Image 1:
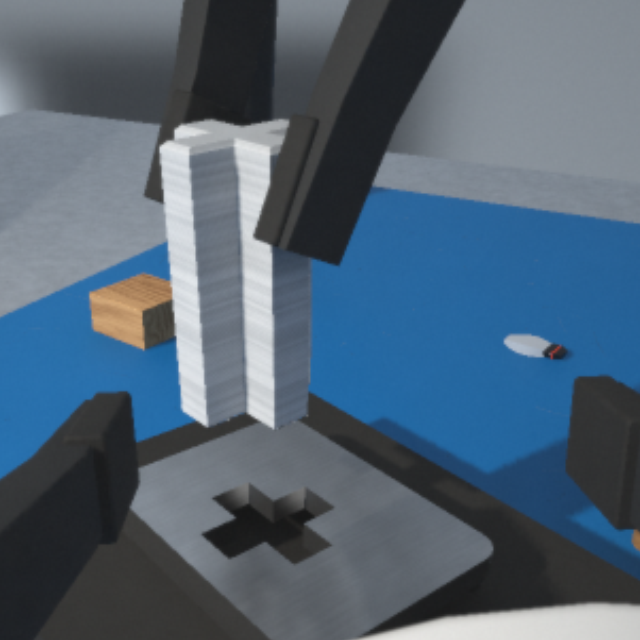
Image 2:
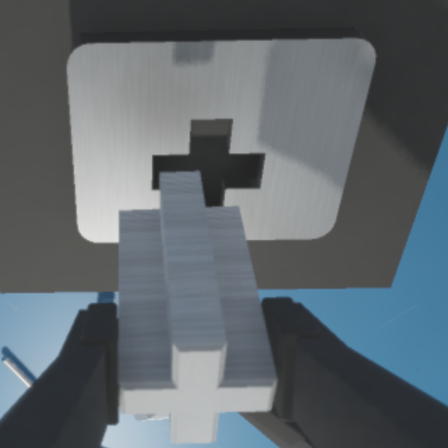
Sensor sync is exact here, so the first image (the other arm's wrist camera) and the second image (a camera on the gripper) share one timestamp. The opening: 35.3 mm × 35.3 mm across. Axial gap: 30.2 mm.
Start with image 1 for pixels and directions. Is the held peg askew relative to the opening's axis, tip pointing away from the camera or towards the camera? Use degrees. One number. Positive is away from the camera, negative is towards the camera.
1
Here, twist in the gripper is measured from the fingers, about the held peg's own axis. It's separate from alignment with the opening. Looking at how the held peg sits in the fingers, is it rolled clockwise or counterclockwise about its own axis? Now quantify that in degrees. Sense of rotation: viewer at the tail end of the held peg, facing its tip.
0 degrees
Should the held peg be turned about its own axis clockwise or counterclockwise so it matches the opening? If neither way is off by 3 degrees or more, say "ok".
ok
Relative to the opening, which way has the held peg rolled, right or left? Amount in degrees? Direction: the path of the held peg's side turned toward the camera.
right, 1 degree
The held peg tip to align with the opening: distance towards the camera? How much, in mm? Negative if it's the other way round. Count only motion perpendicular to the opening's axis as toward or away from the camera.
10.1
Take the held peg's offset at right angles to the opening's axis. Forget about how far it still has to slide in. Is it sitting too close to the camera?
No
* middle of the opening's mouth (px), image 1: [269, 520]
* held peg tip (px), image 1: [248, 400]
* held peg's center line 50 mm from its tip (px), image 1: [241, 203]
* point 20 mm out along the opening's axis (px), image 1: [270, 456]
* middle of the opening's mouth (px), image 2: [207, 172]
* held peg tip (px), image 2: [177, 221]
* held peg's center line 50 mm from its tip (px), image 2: [191, 349]
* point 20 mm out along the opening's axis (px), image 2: [214, 206]
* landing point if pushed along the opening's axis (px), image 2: [171, 167]
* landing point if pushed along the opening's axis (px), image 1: [248, 498]
